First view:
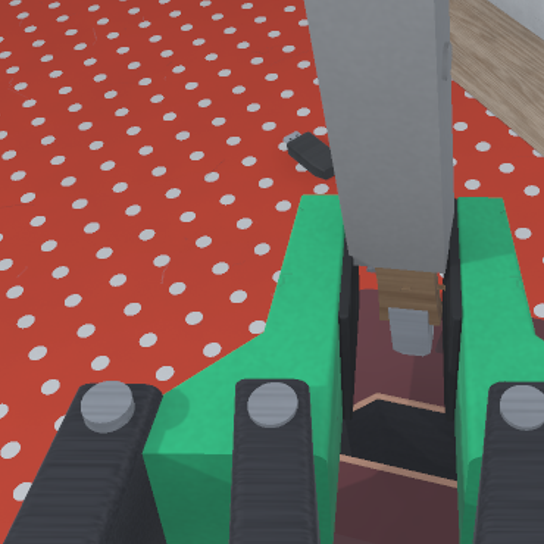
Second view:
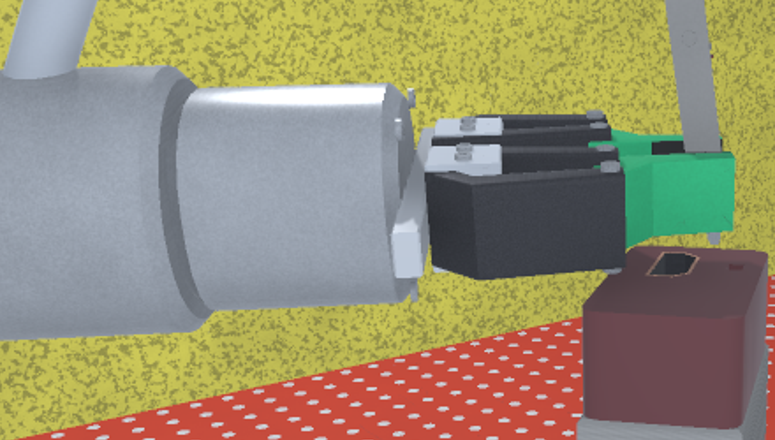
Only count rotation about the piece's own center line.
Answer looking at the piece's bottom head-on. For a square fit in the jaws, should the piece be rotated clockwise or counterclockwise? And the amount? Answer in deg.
clockwise, 8°
